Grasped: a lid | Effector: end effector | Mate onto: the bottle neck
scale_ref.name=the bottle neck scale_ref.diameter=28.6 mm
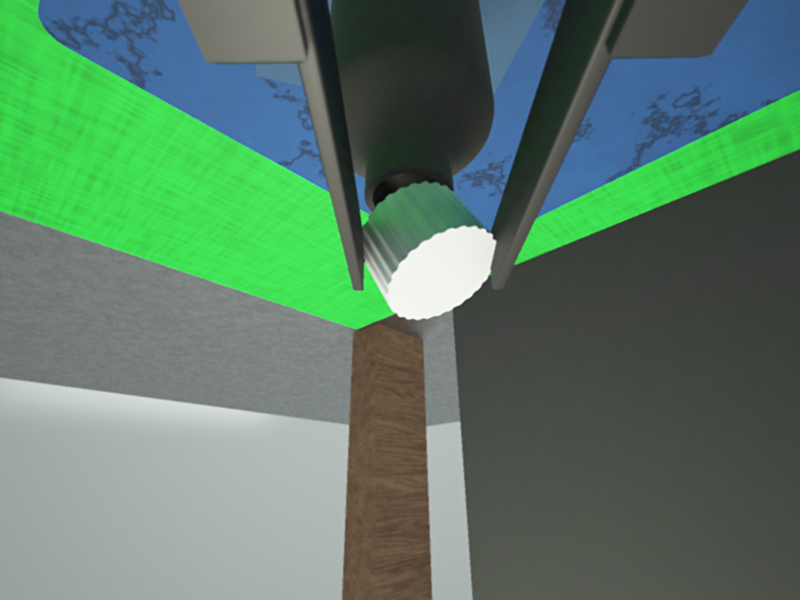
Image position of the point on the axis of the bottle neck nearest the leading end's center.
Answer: (409, 226)
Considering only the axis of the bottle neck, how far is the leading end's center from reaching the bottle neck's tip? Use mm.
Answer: 10.7 mm
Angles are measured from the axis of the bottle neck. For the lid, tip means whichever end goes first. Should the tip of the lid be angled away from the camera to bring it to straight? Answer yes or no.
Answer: no
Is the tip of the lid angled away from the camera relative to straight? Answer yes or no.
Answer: yes
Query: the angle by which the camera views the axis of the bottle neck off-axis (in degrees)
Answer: 51°
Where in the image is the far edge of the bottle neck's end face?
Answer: (410, 224)
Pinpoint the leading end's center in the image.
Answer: (411, 231)
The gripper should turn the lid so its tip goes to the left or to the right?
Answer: So the tip goes to the right.
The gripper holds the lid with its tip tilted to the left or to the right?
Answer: The tip is tilted to the left.
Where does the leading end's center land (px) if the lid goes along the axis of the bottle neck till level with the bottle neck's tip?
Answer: (410, 204)
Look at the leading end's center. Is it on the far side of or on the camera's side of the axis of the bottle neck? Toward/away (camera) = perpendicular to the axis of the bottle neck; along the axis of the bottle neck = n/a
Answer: Far side
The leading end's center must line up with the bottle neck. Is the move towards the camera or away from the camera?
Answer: Towards
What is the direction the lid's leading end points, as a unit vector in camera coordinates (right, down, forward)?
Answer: [-0.42, -0.70, 0.58]
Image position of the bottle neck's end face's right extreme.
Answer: (452, 197)
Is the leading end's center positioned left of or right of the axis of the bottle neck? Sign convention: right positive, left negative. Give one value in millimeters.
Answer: +0.4
